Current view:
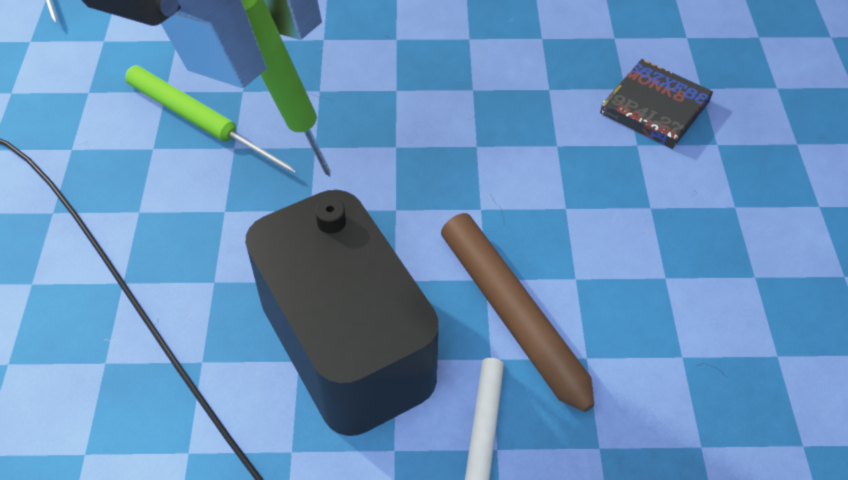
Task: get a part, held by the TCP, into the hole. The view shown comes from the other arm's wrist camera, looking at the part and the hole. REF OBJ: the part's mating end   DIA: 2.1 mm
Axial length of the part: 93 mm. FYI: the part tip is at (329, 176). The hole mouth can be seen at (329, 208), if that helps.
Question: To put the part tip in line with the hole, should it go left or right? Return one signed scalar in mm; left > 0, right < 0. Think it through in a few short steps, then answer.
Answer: Tip at (329, 176), hole at (329, 208)
Gap along the axis ≈ 7.1 mm
Pushed straight in, it lands at (331, 190)
Its miss has a component of 3.8 px right
Scale that way ≈ 3.1 px/mm
Offset = 3.8 / 3.1 = 1.2 mm
Answer: 1.2

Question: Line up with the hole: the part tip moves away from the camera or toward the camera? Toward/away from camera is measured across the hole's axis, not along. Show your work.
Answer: Tip at (329, 176), hole at (329, 208)
Gap along the axis ≈ 7.1 mm
Pushed straight in, it lands at (331, 190)
Its miss has a component of 17.9 px away from the camera
Scale that way ≈ 2.38 px/mm
Offset = 17.9 / 2.38 = 7.5 mm
Answer: toward

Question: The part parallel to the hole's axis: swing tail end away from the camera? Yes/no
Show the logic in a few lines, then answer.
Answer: Tip at (329, 176)
50 mm back along its center line: (288, 92)
If it were straight, that would be at (315, 57)
The difference has a component of 26.2 px toward the camera
At about 2.52 px/mm, that's 26.2 / 2.52 = 10.4 mm
Its tail end leans asin(10.4 / 50) = 12° that way, so its tip points away from the camera
Answer: yes

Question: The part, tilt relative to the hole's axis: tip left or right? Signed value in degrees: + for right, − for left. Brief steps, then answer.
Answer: Tip at (329, 176)
50 mm back along its center line: (288, 92)
If it were straight, that would be at (315, 57)
The difference has a component of 31.3 px left
At about 3.68 px/mm, that's 31.3 / 3.68 = 8.5 mm
Its tail end leans asin(8.5 / 50) = 10° that way, so its tip points right
Answer: 10
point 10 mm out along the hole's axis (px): (327, 188)
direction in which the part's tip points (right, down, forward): [0.13, 0.39, 0.91]
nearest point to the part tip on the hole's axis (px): (328, 194)
